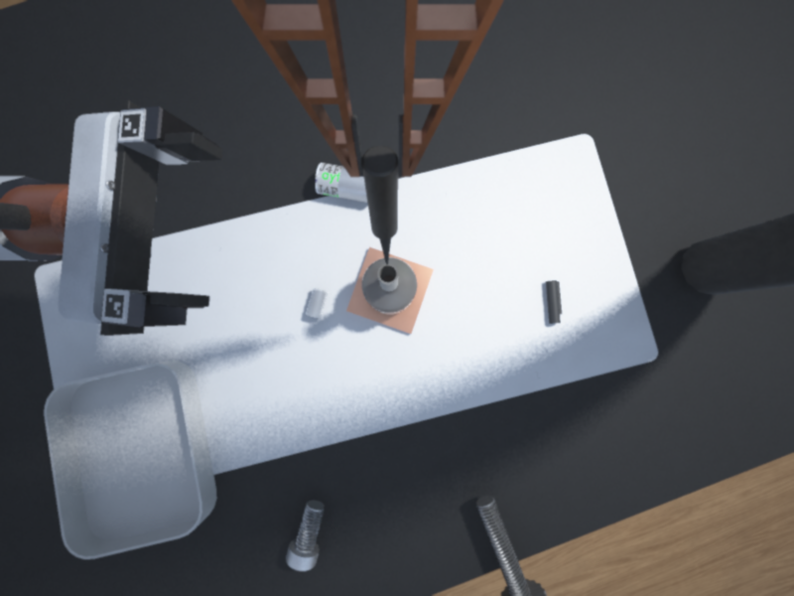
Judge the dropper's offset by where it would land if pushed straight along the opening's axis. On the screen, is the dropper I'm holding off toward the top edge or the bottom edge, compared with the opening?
top
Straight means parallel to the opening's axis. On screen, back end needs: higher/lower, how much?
Lower, 12.0°
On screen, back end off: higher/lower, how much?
Higher, 12.0°
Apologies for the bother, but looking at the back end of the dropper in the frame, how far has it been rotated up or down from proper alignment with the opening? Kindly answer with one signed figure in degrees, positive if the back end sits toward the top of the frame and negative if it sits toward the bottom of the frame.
+12.0°
